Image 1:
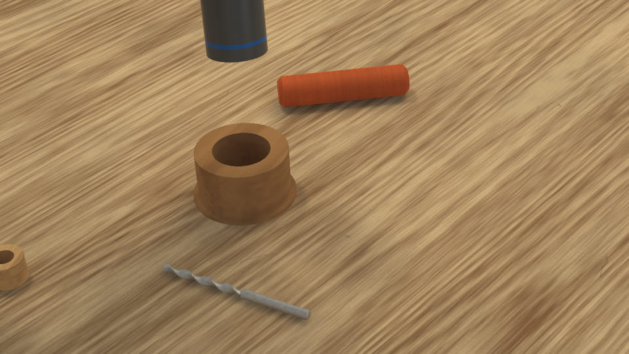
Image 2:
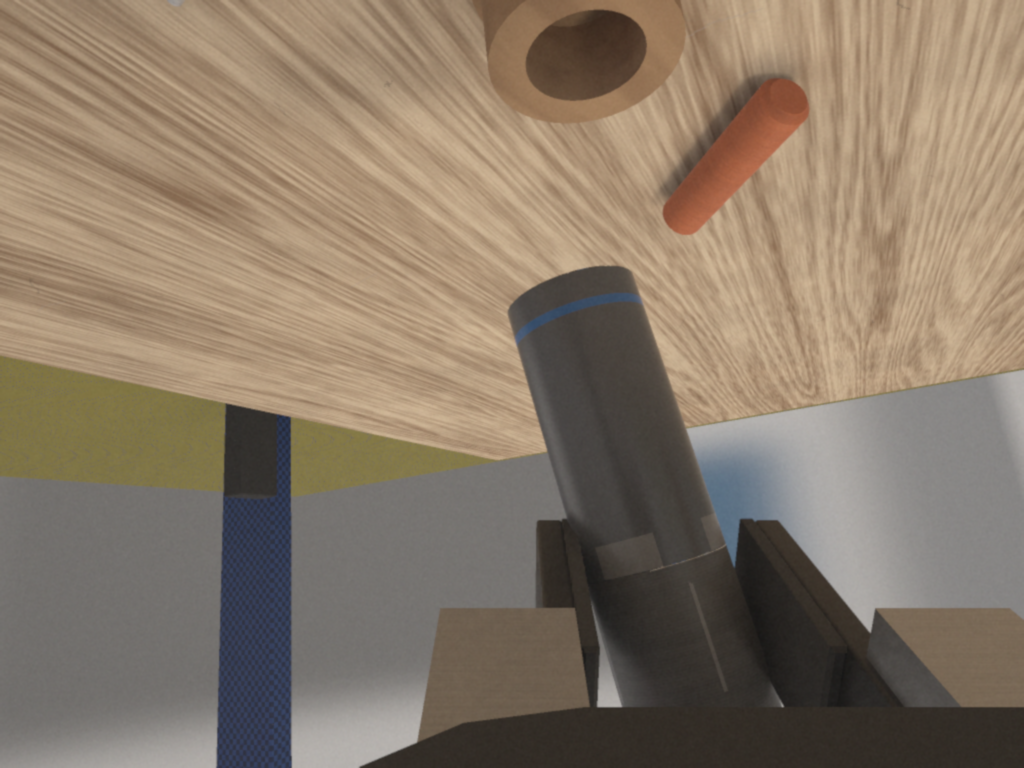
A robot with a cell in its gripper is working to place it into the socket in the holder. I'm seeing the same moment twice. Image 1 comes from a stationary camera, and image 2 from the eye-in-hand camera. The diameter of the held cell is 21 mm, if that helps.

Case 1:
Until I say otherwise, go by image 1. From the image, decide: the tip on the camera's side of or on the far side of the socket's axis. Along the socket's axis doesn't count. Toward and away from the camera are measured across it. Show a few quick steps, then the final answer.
Image 1: tip at (237, 52), socket at (241, 149)
Image 2: tip at (569, 294), socket at (585, 59)
Let g be the gap along the axis, d the offset away from image 1's camera, and s the offset to the right in image 1
s ≈ 1.7 mm
In image 1 it looks 32.8 mm out along the axis: 0.82 g + 0.57 d = 32.8
In image 2 it looks -8.0 mm across the axis (right is positive): 0.89 d - 0.46 s = -8.0
Solving: g = 45.6 mm, d = -8.1 mm
Answer: Camera's side
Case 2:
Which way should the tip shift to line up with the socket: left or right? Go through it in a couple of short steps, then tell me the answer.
Tip at (237, 52), socket at (241, 149)
Gap along the axis ≈ 45.5 mm
Pushed straight in, it lands at (246, 161)
Its miss has a component of 4.5 px right
Scale that way ≈ 2.72 px/mm
Offset = 4.5 / 2.72 = 1.7 mm
Answer: Left
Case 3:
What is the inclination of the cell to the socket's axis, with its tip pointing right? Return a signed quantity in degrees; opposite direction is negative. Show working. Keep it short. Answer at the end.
Tip at (237, 52)
10 mm back along its center line: (234, 24)
If it were straight, that would be at (234, 26)
The difference has a component of 0.4 px left
At about 2.99 px/mm, that's 0.4 / 2.99 = 0.1 mm
Its tail end leans asin(0.1 / 10) = 1° that way, so its tip points right
Answer: 1
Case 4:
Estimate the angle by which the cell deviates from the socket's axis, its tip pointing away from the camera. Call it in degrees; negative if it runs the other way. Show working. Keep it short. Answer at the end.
If it were straight, the cell would be seen about 61° from end-on
It's seen about 71° from end-on
Its tail end leans 71 - 61 = 10° away from the camera, so its tip points towards the camera
Answer: -10
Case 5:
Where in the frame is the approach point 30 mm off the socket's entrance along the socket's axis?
(234, 79)
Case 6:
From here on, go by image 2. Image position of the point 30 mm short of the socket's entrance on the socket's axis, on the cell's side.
(607, 206)
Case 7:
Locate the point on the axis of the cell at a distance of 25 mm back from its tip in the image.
(616, 443)
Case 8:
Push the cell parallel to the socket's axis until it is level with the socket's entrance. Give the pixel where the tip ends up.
(540, 60)
